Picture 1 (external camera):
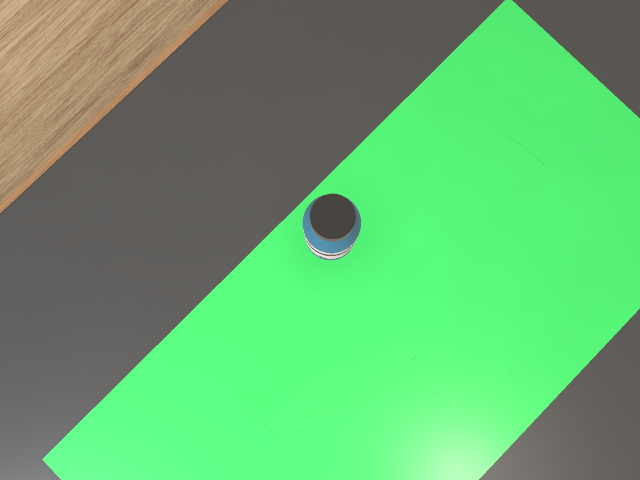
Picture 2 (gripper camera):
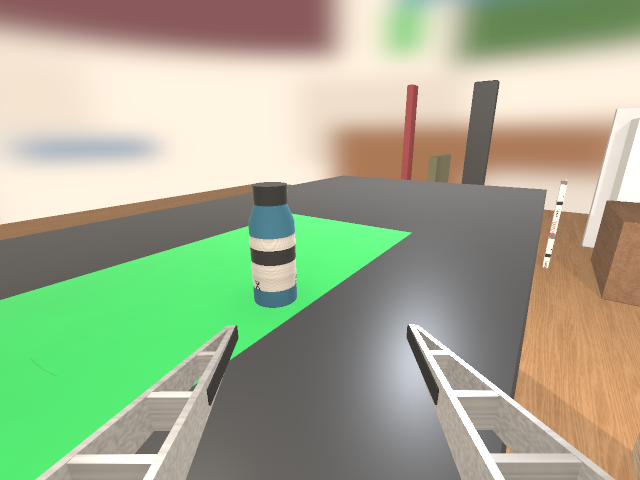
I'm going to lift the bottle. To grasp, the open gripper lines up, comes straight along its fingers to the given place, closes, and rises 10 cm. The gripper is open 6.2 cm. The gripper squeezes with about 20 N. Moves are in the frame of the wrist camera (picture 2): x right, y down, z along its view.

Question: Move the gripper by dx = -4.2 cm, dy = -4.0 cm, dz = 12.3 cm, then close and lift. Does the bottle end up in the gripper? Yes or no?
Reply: No

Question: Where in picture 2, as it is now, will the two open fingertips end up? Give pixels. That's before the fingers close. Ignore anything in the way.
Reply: [224, 231] and [307, 231]
